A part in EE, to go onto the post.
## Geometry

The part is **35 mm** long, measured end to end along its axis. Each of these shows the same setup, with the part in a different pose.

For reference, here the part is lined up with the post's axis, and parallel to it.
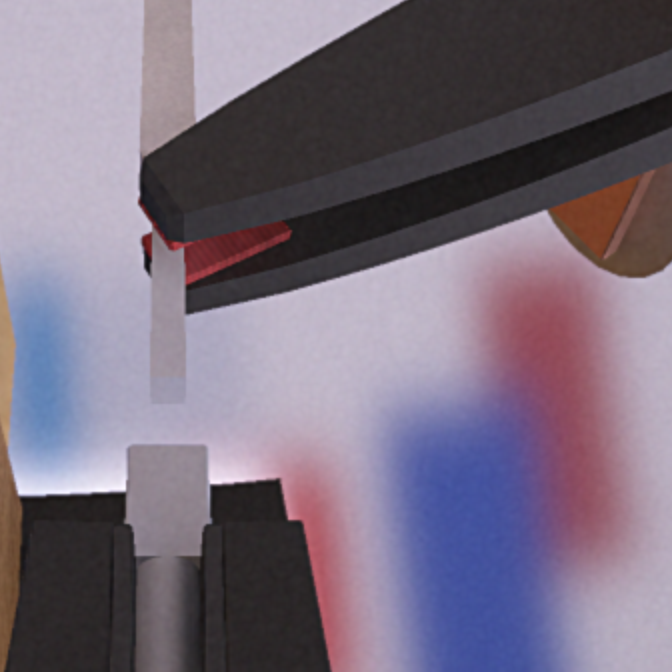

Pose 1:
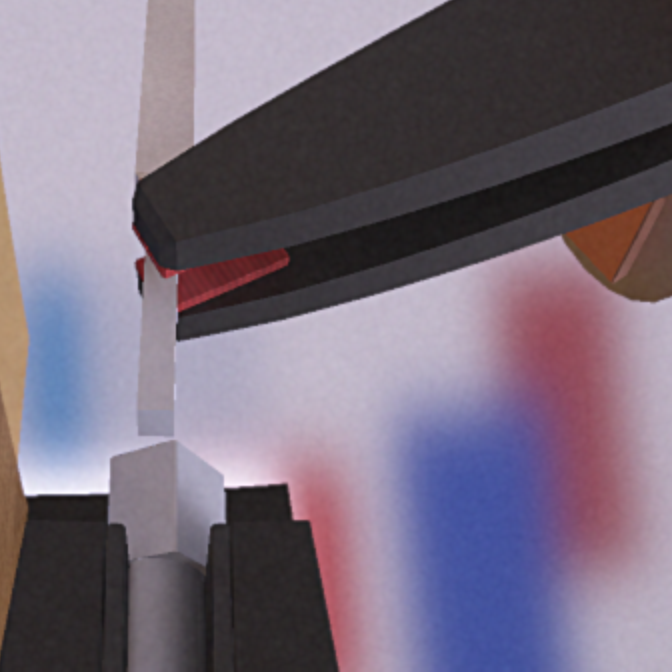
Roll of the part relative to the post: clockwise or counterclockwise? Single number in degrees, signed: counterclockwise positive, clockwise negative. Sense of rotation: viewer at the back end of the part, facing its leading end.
32
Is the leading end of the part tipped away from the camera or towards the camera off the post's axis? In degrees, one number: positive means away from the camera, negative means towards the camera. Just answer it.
0
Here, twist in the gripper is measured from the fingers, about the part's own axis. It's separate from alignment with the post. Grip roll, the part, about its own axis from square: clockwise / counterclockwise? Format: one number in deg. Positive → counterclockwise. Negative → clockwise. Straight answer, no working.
32
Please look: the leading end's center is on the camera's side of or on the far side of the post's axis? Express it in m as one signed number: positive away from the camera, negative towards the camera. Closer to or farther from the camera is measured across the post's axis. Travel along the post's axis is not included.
0.0002
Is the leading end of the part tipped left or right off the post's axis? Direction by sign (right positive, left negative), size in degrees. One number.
-2
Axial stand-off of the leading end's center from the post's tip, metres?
0.0056 m

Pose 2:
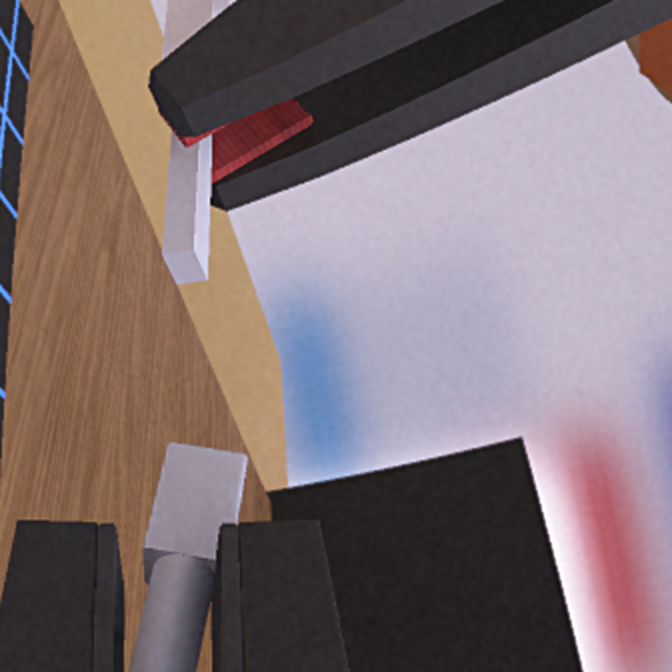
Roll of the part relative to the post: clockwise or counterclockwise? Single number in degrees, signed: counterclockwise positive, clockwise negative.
-17
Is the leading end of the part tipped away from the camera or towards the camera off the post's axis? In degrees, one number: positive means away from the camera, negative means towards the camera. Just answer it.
1
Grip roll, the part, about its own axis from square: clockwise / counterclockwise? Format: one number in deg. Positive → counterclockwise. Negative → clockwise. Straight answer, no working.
0
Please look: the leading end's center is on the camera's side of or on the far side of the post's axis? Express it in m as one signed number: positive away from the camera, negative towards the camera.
0.0025
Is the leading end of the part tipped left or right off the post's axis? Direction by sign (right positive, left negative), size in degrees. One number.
8
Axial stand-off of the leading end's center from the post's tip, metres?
0.0286 m

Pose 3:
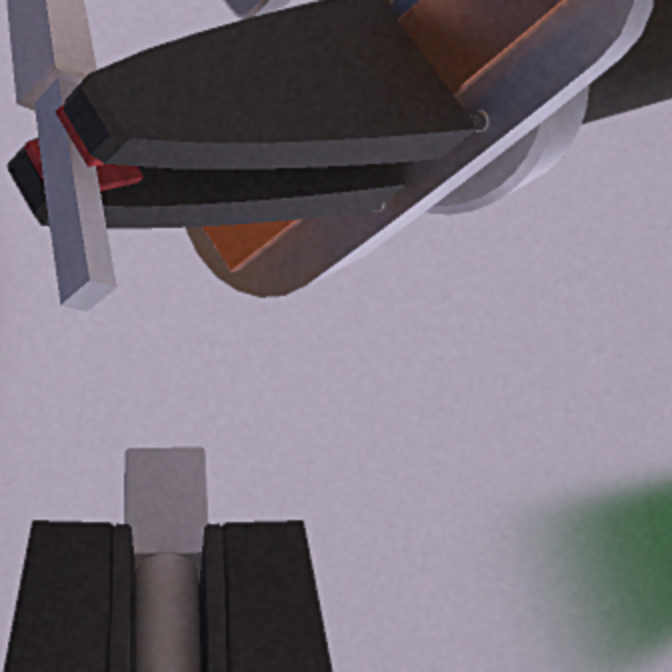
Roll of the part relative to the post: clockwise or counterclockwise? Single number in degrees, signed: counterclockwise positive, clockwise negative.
39
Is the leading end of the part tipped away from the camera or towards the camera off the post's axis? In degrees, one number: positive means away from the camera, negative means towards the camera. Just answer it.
11
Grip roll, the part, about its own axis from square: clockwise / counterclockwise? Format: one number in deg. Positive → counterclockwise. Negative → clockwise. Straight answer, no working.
1
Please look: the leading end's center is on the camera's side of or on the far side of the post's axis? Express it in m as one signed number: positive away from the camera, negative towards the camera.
0.0009
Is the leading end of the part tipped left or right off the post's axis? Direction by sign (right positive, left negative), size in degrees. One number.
9
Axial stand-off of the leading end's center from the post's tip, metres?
0.0252 m

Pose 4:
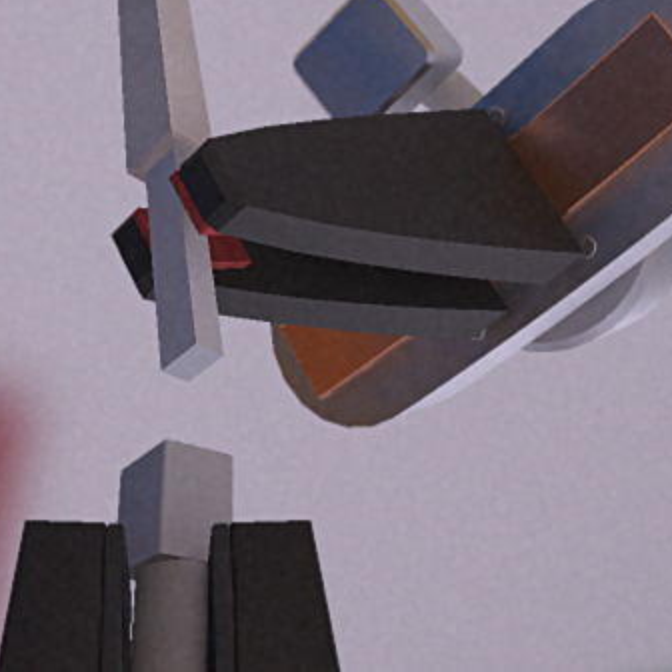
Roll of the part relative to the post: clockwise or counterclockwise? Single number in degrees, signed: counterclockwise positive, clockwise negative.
10
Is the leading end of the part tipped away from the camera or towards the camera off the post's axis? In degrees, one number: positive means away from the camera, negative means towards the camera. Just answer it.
-6
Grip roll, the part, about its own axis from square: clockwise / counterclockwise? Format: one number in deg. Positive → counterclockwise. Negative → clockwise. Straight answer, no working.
-29
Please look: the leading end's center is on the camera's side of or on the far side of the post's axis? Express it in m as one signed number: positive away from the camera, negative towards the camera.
0.0035
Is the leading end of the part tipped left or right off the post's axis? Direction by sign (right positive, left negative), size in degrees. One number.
7
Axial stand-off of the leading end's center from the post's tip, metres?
0.0117 m

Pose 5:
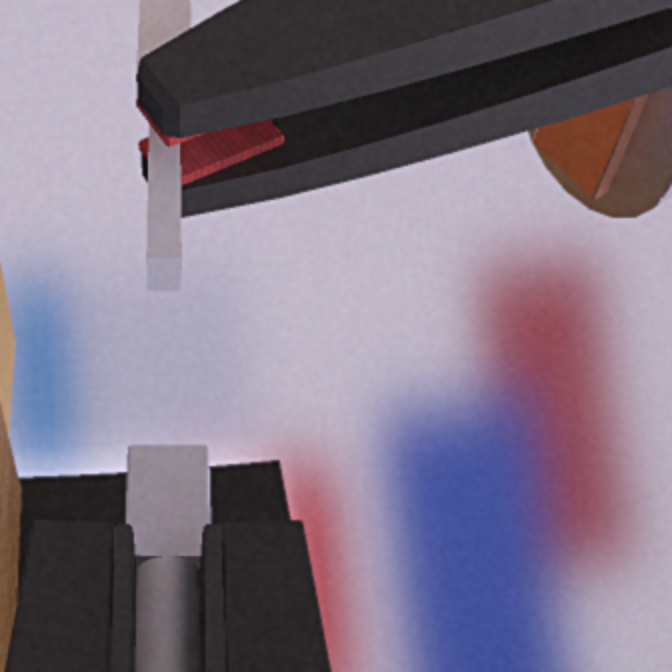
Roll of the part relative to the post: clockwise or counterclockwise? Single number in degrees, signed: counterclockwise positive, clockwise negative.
0
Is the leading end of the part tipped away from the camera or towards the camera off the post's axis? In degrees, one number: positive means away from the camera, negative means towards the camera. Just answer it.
0
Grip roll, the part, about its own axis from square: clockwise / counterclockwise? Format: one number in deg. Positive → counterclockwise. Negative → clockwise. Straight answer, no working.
0
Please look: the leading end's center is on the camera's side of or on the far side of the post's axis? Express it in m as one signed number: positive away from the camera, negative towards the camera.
0.0068
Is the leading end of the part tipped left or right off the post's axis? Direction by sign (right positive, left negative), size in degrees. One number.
0
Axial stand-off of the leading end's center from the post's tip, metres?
0.0233 m

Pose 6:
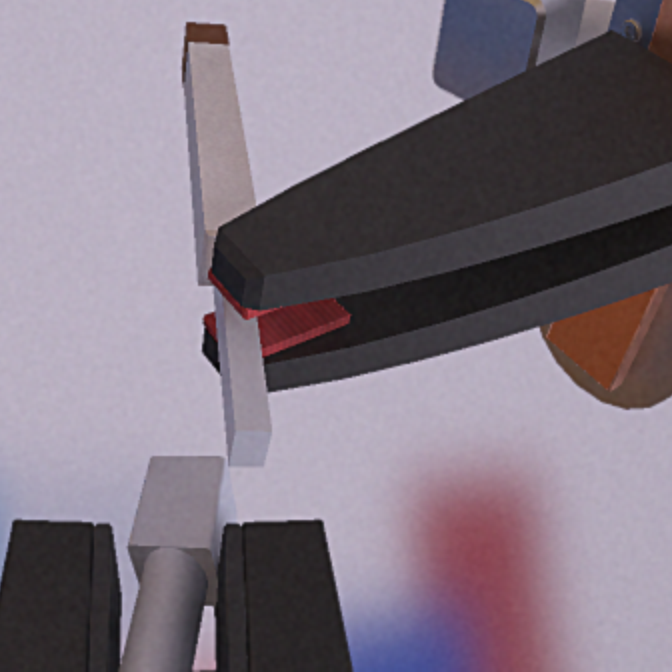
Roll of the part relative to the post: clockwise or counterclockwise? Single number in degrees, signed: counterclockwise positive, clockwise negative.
14
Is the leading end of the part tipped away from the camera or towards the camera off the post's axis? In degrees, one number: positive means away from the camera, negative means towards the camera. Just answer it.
3
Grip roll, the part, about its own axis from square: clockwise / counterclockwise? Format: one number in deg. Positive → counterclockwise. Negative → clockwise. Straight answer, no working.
9
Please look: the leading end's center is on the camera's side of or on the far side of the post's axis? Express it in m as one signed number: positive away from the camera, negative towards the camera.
0.0030
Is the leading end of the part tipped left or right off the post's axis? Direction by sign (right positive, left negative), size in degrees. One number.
11
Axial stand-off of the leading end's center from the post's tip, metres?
0.0026 m

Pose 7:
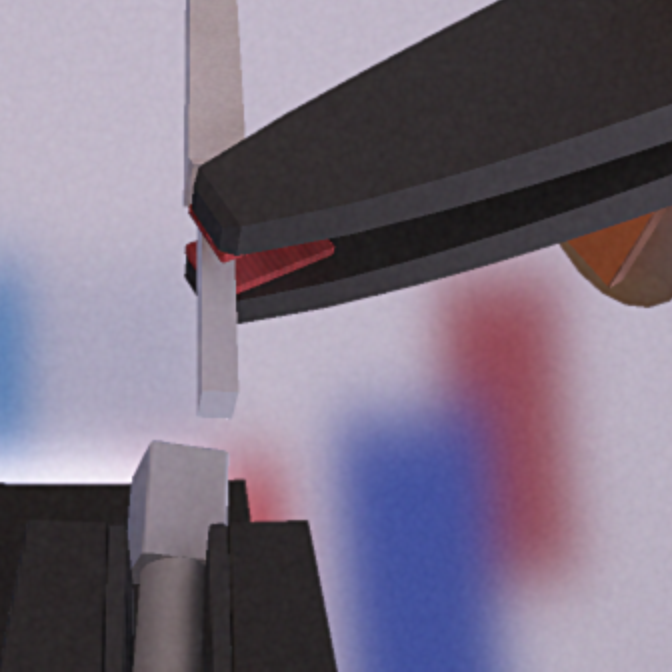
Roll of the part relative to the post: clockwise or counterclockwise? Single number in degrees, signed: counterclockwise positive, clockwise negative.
-9
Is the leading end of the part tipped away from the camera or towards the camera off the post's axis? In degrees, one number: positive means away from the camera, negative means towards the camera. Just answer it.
-1
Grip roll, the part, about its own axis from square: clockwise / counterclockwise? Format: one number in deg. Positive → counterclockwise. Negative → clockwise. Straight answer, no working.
-13
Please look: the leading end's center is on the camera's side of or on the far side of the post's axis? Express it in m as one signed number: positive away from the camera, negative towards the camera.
-0.0003
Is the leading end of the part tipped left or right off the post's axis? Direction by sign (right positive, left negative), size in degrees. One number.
2
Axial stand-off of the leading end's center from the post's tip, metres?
0.0083 m
